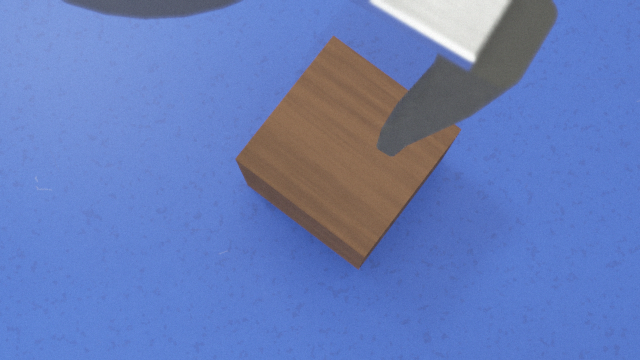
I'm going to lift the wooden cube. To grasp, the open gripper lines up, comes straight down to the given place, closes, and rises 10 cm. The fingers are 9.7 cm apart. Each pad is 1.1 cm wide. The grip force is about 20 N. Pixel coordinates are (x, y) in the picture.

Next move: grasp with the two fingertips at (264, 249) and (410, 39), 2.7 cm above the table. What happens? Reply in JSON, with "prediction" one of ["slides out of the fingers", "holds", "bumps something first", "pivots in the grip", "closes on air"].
{"prediction": "holds"}
